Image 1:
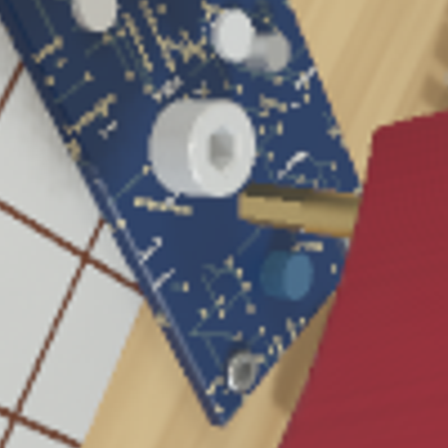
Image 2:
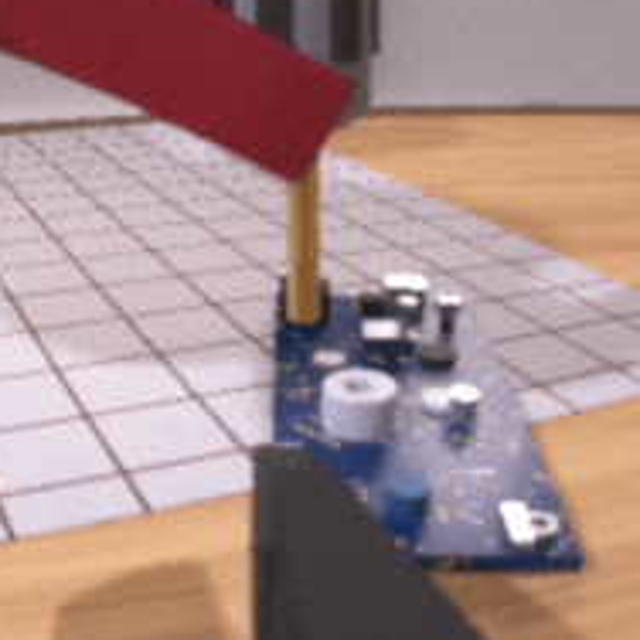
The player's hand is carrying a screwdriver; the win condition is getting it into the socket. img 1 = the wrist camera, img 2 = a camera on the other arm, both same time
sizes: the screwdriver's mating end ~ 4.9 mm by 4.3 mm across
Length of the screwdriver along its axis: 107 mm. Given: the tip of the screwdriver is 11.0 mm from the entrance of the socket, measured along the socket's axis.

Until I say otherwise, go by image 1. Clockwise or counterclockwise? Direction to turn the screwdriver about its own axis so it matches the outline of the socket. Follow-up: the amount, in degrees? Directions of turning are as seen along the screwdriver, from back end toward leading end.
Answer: Unclear from this view: probably between 22 degrees clockwise and 8 degrees counterclockwise. I'd look again from closer, or from another side.
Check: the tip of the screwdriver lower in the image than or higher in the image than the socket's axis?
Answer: Lower
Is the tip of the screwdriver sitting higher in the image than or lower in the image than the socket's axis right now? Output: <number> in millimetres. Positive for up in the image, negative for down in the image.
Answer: -6.3
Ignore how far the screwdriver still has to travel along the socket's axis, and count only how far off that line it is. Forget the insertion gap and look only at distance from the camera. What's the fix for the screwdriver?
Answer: Move it away from the camera.
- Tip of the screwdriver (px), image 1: x=249, y=202
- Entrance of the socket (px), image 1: x=225, y=148
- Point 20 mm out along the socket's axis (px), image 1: x=353, y=156
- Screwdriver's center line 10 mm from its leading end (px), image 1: x=315, y=211
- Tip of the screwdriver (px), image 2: x=304, y=319
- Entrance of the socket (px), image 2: x=361, y=384
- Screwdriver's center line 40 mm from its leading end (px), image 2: x=301, y=57
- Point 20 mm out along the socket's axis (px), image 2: x=369, y=265
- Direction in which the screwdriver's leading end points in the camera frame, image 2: [0.03, 0.93, 0.36]
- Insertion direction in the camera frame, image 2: [-0.02, 0.93, 0.36]
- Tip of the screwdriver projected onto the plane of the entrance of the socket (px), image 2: x=301, y=384
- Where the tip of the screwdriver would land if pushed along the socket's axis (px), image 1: x=180, y=196
